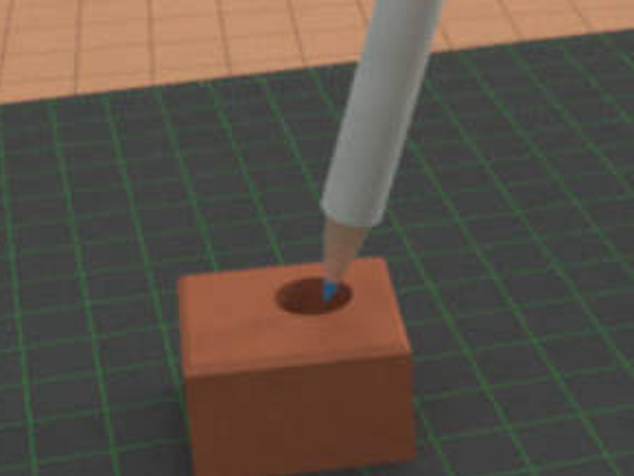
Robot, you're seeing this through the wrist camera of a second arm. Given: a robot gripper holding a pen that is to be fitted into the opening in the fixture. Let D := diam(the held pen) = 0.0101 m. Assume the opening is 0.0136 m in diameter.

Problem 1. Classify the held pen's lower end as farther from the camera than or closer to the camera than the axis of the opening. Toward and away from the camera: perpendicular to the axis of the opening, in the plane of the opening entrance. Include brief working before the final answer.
Leading end at x=326, y=299, opening at x=313, y=295
Gap along the axis ≈ 1.5 mm
Pushed straight in, it lands at x=327, y=307
Its miss has a component of 12.5 px closer to the camera
Scale that way ≈ 2.85 px/mm
Offset = 12.5 / 2.85 = 4.4 mm
=> Closer
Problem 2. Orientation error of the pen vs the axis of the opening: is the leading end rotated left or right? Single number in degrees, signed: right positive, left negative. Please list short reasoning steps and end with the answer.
Leading end at x=326, y=299
50 mm back along its center line: x=398, y=43
If it were straight, that would be at x=307, y=18
The difference has a component of 87.2 px right
At about 6.5 px/mm, that's 87.2 / 6.5 = 13.4 mm
Its back end leans asin(13.4 / 50) = 16° that way, so its leading end points left
=> -16
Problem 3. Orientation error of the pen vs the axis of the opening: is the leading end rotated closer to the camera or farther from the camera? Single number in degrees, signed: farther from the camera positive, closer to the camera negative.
8
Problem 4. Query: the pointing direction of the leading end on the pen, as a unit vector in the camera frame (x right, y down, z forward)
[-0.26, 0.79, 0.56]
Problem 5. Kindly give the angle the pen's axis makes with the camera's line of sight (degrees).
55°
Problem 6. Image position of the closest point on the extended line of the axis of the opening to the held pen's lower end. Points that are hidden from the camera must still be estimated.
x=312, y=288
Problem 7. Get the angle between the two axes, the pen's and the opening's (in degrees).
17°
